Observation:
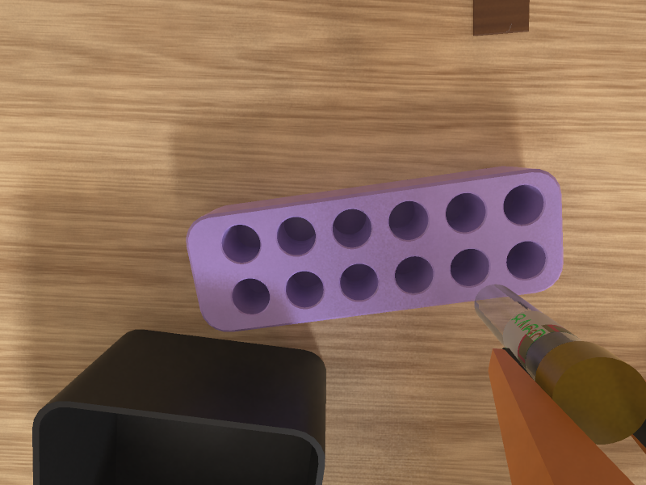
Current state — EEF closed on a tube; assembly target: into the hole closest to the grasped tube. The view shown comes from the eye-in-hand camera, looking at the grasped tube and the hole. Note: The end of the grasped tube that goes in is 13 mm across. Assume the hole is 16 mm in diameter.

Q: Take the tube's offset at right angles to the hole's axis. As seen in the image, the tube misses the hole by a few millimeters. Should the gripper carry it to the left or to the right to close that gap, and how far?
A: To the right, 5.3 mm

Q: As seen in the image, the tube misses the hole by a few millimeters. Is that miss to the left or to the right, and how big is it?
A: To the left, 5.3 mm

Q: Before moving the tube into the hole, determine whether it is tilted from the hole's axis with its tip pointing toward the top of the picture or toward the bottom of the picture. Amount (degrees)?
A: 5° down

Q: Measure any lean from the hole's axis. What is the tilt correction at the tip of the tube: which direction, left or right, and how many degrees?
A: Left, 6°

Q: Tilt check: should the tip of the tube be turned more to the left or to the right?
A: left

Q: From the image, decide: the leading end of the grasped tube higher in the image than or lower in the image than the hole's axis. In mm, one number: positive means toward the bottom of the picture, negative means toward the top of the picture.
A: 0.5

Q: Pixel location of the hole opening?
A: (470, 268)

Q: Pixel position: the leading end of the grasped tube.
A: (494, 303)

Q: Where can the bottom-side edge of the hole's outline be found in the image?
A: (468, 286)

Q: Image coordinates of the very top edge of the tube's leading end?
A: (495, 285)

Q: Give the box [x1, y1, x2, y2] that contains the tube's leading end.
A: [475, 285, 513, 321]

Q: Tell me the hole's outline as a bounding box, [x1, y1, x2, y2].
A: [450, 249, 489, 286]

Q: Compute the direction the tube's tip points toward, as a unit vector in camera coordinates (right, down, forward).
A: [0.12, -0.11, 0.99]

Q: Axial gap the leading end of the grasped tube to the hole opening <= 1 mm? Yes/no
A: No

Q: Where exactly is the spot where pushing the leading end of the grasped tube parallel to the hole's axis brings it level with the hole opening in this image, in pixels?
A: (457, 269)

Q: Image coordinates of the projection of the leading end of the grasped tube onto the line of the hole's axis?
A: (511, 302)

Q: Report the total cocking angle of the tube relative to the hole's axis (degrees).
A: 8

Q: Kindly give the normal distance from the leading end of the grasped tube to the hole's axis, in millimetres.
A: 5.3
